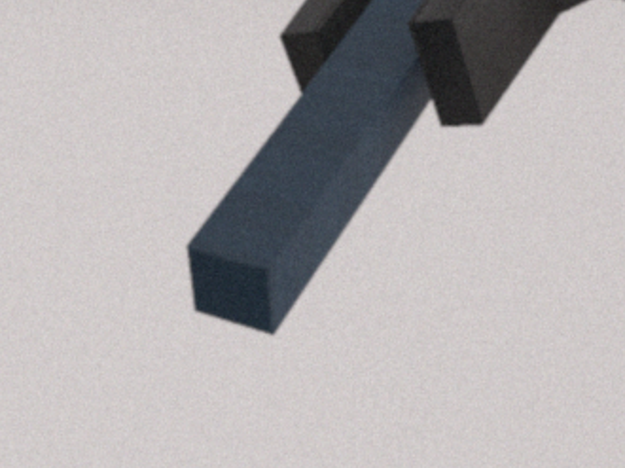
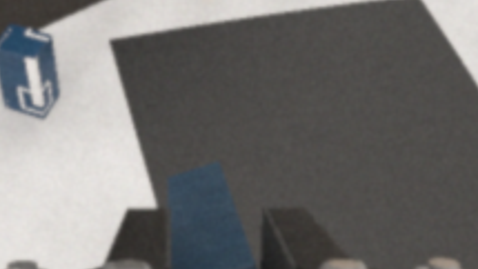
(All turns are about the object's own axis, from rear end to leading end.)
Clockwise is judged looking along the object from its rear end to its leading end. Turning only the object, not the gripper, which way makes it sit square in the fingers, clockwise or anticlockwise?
Clockwise
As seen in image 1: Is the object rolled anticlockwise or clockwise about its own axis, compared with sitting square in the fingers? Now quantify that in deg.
18° clockwise
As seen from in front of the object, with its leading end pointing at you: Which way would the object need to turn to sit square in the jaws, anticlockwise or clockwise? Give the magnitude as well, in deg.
18° anticlockwise
